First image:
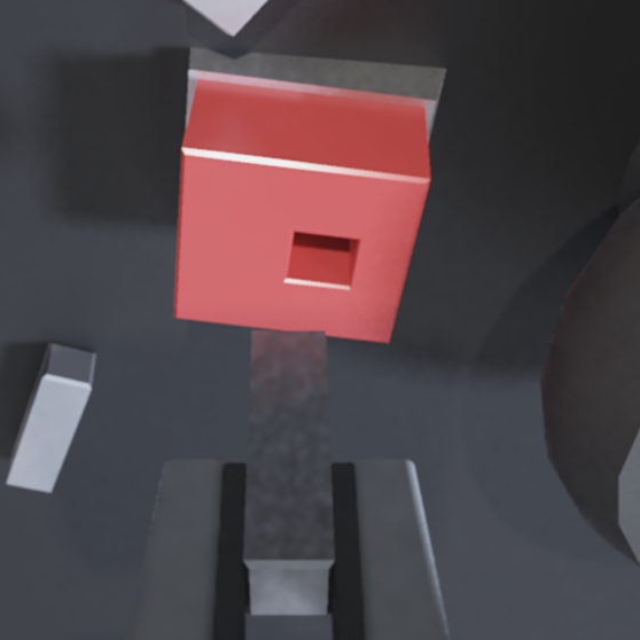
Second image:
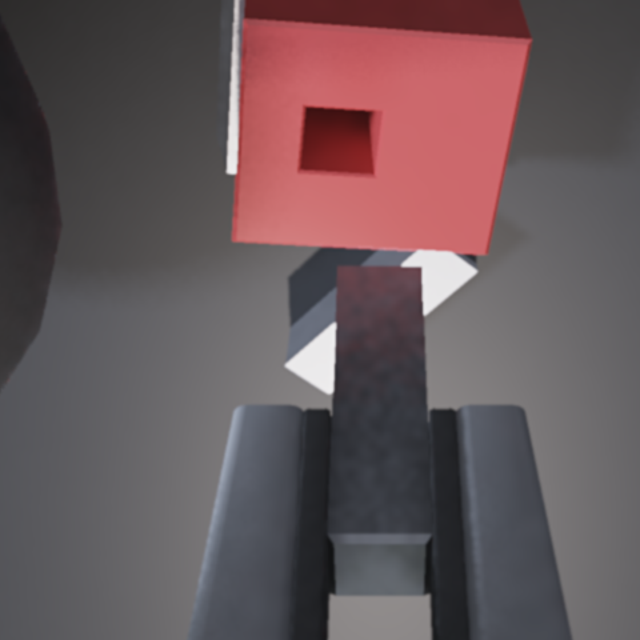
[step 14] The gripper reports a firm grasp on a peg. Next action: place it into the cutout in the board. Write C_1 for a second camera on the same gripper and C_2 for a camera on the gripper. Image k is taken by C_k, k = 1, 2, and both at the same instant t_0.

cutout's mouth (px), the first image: (321, 260)
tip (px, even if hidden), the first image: (288, 353)
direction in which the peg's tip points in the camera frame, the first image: [0.00, -0.65, 0.76]
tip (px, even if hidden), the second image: (379, 293)
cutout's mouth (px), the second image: (340, 142)
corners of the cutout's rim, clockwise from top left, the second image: (305, 107), (383, 112), (374, 176), (299, 171)
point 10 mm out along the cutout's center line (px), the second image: (343, 194)
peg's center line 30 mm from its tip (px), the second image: (379, 548)
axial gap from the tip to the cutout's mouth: 21.1 mm
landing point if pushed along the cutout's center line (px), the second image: (369, 172)
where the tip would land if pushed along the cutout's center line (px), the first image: (298, 235)

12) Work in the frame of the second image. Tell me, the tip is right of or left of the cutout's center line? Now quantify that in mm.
right, 2.9 mm

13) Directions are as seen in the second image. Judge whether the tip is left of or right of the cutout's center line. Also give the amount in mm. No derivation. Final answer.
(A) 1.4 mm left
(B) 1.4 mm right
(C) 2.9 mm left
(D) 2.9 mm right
D

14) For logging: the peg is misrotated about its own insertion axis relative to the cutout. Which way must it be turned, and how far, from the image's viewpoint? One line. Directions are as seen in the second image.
clockwise 6 degrees

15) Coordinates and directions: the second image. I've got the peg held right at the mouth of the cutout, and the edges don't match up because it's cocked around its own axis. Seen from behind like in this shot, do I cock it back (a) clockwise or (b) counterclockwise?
a

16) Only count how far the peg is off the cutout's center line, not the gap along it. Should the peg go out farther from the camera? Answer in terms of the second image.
No

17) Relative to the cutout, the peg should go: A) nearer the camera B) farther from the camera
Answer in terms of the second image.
A

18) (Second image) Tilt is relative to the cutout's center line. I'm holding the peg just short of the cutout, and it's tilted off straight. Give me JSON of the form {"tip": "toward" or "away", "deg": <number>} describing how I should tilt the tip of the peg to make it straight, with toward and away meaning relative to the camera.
{"tip": "away", "deg": 3}

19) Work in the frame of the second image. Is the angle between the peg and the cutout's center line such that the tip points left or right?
right

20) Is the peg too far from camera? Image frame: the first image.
No
